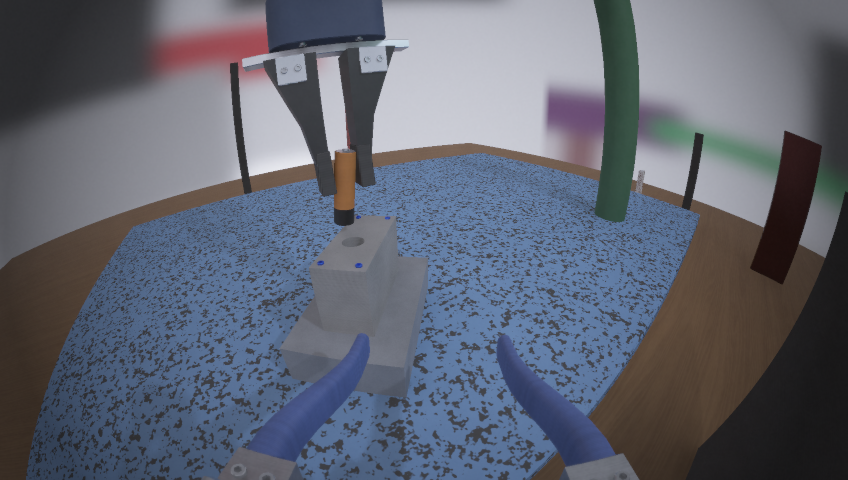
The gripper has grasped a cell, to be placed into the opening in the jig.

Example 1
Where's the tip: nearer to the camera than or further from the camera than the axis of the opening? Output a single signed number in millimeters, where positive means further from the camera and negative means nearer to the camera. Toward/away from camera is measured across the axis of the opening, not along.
18.0

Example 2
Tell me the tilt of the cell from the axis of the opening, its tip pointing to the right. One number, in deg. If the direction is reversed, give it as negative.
-6

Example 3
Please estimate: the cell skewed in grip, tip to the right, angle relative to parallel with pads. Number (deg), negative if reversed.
-10

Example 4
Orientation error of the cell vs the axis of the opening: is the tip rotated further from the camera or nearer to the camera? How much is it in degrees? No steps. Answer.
3° further

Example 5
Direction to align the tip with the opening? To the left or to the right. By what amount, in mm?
4.5 mm right

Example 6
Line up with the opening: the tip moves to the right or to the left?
Right
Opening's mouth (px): [353, 241]
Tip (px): [344, 222]
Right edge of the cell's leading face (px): [354, 221]
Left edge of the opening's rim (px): [341, 243]

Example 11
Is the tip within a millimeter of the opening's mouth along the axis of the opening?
No
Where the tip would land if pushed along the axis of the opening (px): [345, 232]
